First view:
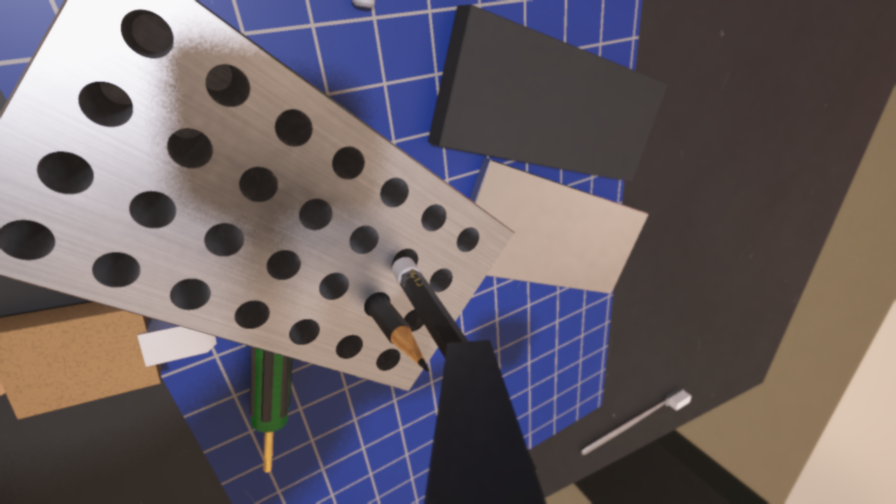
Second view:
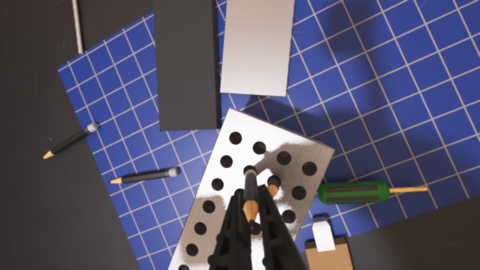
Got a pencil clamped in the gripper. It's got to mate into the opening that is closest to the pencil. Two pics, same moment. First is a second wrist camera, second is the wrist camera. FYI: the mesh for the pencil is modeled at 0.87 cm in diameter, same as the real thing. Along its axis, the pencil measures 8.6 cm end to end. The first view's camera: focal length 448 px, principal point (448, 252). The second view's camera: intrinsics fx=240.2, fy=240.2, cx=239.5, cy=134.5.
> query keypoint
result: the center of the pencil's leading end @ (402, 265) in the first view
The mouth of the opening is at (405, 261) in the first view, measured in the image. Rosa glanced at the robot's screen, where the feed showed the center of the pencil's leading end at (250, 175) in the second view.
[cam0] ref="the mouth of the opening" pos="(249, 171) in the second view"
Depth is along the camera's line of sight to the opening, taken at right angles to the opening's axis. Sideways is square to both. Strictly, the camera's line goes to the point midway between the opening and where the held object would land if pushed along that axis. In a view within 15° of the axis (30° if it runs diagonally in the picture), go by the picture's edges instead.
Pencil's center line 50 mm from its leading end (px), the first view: (463, 360)
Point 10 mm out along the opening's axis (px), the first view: (417, 272)
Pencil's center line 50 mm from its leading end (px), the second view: (251, 197)
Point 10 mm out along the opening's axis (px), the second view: (247, 174)
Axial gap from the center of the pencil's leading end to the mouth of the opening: 2 mm
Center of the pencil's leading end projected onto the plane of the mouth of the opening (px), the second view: (251, 174)
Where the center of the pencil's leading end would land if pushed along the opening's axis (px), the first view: (400, 263)
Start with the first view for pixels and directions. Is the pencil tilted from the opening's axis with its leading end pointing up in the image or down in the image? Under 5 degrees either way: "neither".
Up
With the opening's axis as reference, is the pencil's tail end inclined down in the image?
Yes
